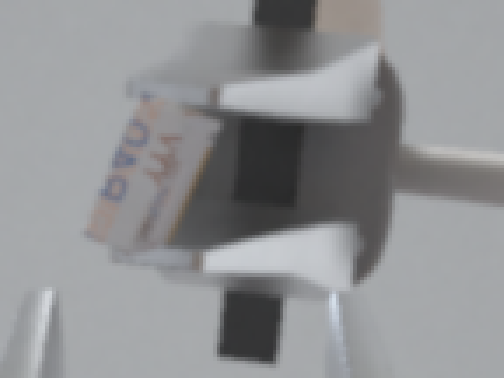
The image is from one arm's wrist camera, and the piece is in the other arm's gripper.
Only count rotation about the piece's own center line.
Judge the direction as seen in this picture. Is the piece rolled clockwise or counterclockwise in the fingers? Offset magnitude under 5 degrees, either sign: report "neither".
clockwise

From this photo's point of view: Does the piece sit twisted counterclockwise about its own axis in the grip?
no

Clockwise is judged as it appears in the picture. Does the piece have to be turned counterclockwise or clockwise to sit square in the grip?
counterclockwise
